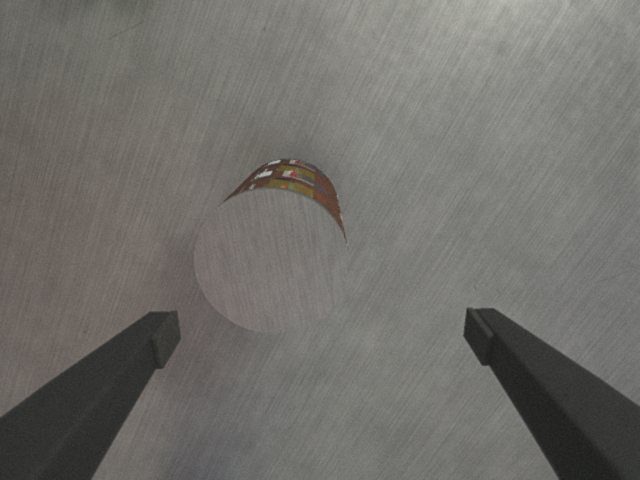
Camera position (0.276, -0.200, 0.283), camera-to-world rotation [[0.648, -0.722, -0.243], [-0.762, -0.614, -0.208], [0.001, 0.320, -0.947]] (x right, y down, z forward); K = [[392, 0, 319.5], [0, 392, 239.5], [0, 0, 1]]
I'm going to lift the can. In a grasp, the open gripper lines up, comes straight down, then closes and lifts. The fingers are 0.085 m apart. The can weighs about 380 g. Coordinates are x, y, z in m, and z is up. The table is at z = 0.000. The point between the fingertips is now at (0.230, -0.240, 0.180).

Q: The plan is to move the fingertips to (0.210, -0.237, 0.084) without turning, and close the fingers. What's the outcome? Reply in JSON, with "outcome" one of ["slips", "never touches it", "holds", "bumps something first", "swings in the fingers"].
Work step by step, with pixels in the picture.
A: Open fingertips: (214, 254) and (371, 252)
Their height above the table: 0.084 m
Way in: a finger hits the can at (199, 282).
Answer: {"outcome": "bumps something first"}

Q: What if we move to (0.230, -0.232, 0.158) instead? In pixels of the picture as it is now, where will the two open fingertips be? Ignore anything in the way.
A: (184, 279) and (428, 277)

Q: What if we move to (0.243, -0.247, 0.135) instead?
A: (249, 255) and (461, 253)

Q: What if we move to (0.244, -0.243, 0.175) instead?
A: (217, 293) and (498, 290)
